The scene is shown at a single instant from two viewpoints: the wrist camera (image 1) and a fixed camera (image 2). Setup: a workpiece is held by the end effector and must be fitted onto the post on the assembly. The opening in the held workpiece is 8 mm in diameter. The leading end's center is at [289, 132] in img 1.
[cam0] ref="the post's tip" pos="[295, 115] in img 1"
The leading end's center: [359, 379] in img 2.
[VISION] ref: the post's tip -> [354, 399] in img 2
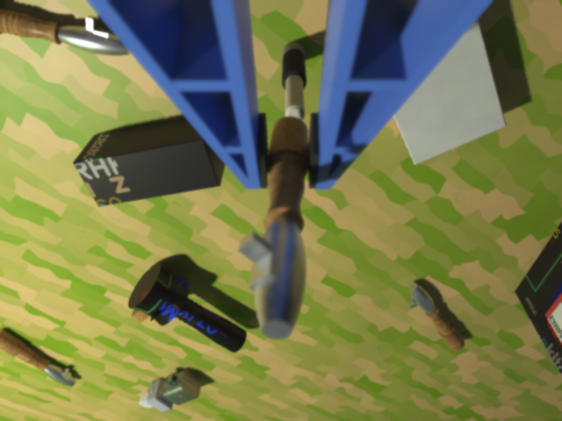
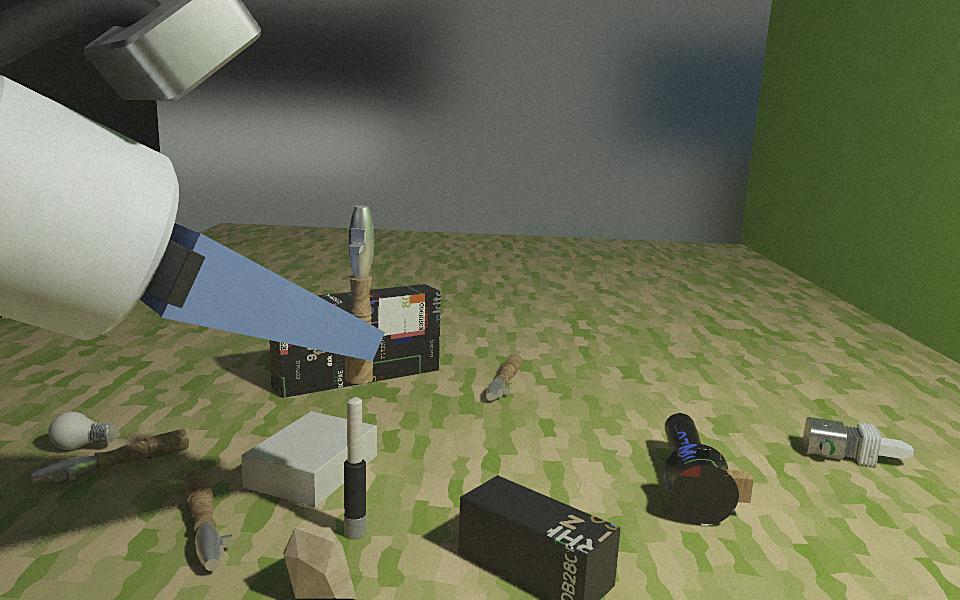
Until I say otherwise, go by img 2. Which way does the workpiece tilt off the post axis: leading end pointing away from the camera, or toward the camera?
Away

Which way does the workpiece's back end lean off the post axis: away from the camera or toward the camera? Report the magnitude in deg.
Toward, 2°

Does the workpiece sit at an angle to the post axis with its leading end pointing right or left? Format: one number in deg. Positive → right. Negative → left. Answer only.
-1

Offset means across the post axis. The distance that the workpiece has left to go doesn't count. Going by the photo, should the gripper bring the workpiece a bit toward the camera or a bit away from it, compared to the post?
A bit away from the camera, 1 mm.

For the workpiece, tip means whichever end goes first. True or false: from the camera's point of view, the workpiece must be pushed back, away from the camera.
True

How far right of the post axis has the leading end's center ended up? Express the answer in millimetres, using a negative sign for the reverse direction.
2

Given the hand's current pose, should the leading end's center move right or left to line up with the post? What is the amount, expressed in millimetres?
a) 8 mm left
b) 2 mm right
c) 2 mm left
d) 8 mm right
c
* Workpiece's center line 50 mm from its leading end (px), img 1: [284, 221]
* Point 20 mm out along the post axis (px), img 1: [295, 141]
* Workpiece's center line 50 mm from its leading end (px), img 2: [360, 279]
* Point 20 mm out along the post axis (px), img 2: [354, 360]
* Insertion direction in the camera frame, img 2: [-0.04, 0.97, 0.26]
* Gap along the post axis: 11 mm
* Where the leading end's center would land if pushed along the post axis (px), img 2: [359, 399]
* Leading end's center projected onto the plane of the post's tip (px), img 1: [289, 119]

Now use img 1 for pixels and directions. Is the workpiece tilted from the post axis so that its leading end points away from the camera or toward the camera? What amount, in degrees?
0°
